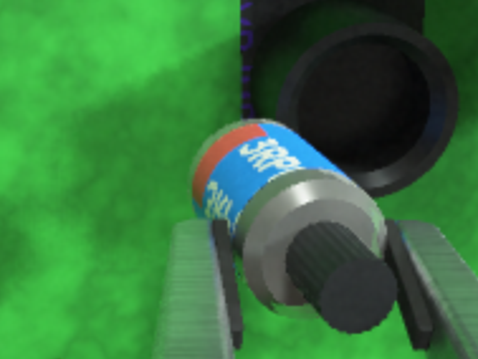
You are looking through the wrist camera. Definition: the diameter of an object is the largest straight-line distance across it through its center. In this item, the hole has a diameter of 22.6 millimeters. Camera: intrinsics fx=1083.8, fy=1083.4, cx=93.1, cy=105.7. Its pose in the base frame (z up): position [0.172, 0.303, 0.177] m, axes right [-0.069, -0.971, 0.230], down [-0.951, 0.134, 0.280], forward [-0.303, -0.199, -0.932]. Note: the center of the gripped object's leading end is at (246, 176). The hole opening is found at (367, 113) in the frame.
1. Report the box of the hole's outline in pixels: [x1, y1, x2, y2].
[300, 46, 434, 177]

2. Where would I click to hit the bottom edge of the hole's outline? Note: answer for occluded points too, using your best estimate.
(362, 177)

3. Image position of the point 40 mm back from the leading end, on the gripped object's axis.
(347, 284)

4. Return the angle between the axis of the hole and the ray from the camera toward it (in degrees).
25.5°

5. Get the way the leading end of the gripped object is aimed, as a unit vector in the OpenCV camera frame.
[-0.19, -0.28, 0.94]

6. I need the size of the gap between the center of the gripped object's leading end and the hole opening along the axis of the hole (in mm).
4.7 mm

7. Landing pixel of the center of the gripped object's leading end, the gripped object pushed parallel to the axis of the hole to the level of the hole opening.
(240, 166)

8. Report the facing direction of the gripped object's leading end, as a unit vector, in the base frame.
[-0.01, -0.04, -1.00]

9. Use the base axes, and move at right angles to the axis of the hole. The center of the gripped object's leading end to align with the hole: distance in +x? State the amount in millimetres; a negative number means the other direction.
7.2

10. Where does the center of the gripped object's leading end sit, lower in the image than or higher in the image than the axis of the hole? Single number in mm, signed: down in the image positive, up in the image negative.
8.6

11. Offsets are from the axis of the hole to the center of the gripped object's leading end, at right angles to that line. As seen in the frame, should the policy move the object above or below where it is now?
Above

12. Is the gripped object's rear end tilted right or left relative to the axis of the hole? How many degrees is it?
right, 6.3°

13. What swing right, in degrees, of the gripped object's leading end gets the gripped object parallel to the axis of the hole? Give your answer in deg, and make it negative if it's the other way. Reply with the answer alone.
6.3
